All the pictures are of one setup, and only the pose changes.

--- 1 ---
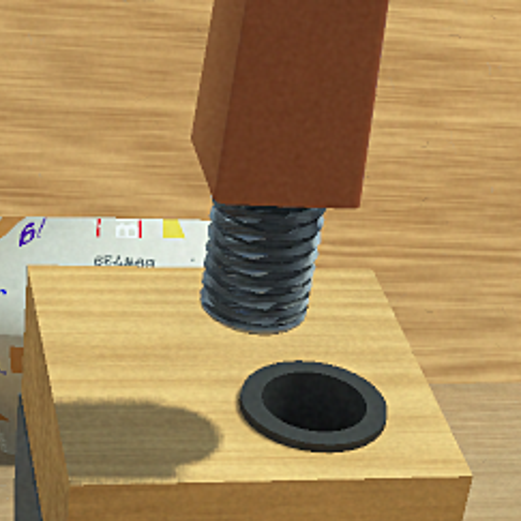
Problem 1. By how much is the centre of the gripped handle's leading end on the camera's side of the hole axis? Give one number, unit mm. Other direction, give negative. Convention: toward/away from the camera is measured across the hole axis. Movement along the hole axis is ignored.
8.9

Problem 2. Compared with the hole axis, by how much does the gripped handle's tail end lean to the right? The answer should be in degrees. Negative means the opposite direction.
1

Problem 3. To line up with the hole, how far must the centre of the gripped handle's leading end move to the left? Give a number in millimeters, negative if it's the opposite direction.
-11.2

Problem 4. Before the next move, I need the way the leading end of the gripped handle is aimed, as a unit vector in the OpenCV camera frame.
[-0.17, 0.79, 0.59]

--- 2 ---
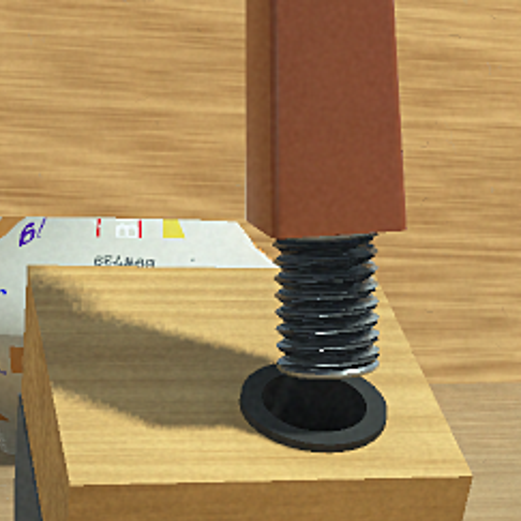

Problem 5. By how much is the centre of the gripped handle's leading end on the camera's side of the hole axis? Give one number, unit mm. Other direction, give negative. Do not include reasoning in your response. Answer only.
1.1

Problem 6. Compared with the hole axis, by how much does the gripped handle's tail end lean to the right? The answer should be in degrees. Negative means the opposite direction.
-11

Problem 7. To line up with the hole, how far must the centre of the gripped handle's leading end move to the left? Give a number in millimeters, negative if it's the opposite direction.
1.3

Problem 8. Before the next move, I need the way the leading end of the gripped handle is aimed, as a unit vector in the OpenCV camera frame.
[0.02, 0.95, 0.31]
